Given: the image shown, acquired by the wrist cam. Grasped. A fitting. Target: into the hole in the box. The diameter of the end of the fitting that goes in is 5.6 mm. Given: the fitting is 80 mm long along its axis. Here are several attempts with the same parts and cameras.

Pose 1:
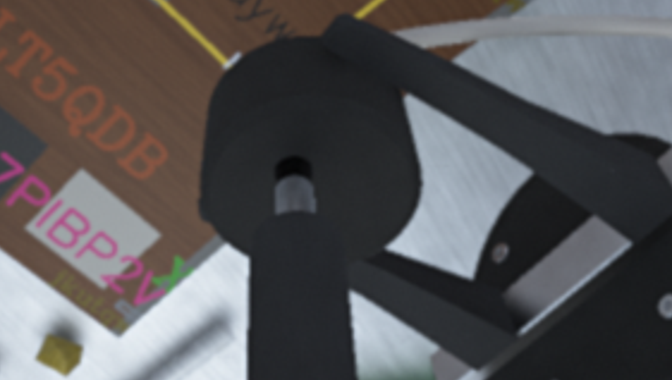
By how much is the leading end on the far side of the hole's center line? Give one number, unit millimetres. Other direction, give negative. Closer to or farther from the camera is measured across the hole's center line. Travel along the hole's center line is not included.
0.0
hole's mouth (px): (293, 172)
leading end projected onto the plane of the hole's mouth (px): (293, 172)

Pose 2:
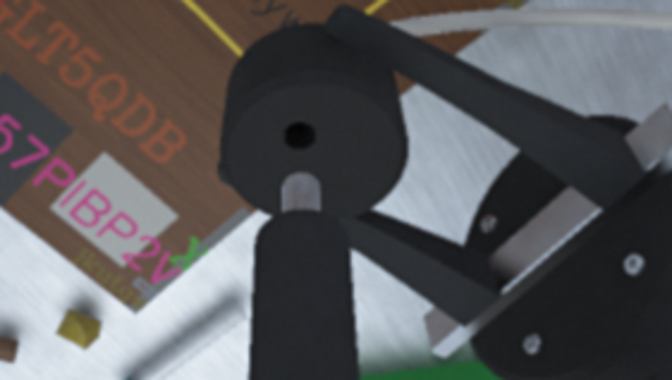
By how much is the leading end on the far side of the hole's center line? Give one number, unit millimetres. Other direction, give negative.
-8.9
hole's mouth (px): (299, 136)
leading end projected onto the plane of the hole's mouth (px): (299, 94)

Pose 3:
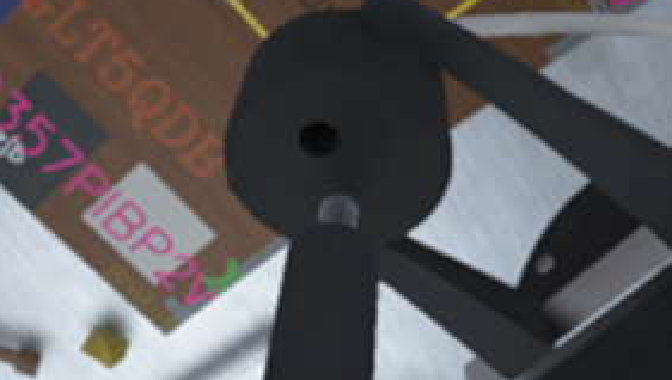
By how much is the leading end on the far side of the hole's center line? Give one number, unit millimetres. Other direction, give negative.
9.2
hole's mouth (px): (319, 139)
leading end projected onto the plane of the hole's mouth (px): (340, 191)
